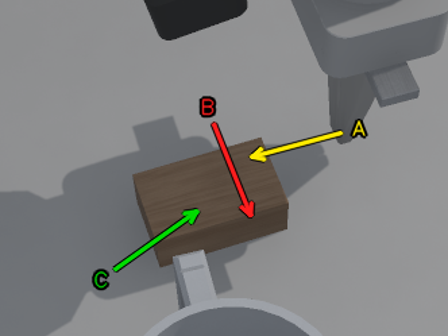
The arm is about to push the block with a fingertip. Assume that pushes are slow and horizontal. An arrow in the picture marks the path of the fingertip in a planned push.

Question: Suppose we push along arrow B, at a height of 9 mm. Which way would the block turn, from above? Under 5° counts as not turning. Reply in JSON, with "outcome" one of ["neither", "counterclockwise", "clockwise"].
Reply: {"outcome": "clockwise"}
